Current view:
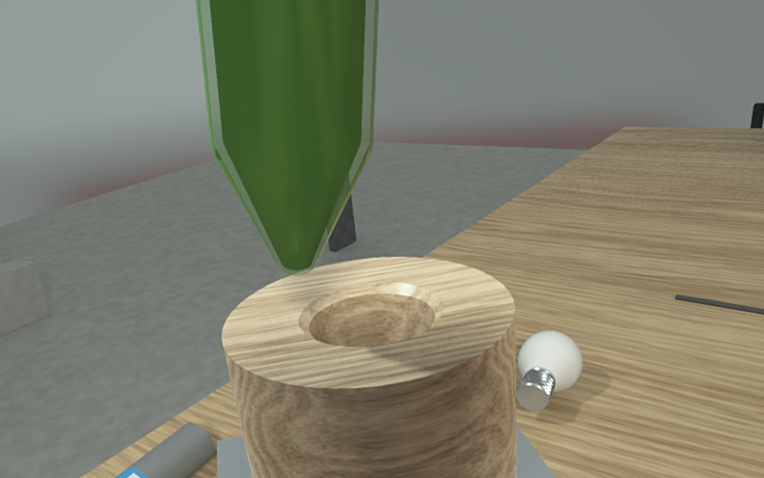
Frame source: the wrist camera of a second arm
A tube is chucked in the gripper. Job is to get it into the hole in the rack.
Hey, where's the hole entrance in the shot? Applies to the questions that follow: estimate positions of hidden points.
[370, 311]
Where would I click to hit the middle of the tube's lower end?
[296, 265]
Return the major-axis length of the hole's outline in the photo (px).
127 px
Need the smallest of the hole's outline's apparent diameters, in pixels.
55 px
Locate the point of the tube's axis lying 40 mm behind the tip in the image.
[289, 40]
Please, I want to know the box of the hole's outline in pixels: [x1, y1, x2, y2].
[307, 285, 434, 342]
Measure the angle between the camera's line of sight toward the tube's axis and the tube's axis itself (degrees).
58°
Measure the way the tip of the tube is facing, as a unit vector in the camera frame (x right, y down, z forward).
[-0.03, 0.82, 0.58]
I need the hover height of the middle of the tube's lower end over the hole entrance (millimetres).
18.6 mm
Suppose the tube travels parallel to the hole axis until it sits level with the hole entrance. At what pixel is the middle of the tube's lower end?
[310, 352]
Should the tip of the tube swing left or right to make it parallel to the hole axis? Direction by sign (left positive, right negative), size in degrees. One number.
-7
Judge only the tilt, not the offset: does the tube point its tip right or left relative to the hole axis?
Left
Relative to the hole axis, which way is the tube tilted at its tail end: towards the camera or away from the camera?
Towards
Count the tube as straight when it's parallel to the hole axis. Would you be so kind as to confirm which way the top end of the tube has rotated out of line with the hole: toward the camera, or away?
Toward
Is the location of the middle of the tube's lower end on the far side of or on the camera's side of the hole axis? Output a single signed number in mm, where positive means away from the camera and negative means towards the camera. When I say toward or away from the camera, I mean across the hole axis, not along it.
-15.2
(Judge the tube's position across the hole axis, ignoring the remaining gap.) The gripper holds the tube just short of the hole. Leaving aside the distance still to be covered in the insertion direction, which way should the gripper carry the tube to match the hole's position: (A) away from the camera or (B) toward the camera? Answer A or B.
A
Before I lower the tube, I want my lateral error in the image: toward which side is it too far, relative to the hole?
The left.
